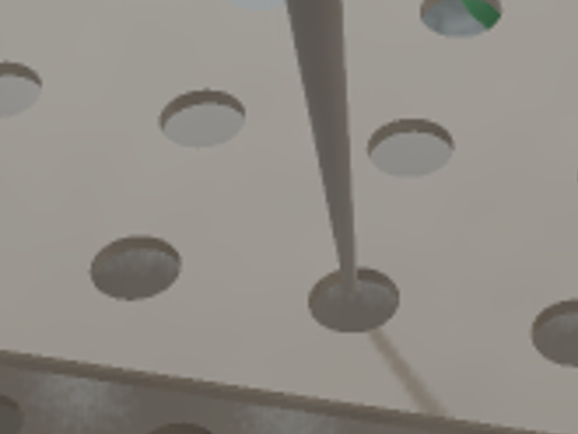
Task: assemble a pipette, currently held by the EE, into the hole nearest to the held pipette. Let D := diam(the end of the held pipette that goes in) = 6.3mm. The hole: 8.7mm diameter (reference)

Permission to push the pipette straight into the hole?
Yes. It's lined up and straight, so push it straight in.
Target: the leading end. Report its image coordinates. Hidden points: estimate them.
(350, 288)
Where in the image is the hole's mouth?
(354, 299)
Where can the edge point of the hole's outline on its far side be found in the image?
(350, 267)
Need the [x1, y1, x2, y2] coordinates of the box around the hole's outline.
[308, 267, 399, 333]
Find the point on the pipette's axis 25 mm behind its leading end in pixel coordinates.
(324, 80)
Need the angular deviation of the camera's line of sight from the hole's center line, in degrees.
45 degrees
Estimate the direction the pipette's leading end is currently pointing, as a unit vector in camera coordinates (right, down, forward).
[0.00, 0.59, 0.81]
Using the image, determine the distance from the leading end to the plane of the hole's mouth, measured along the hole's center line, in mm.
1.8 mm
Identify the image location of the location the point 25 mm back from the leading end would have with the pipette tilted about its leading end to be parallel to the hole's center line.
(324, 80)
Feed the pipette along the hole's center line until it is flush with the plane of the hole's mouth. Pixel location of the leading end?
(352, 302)
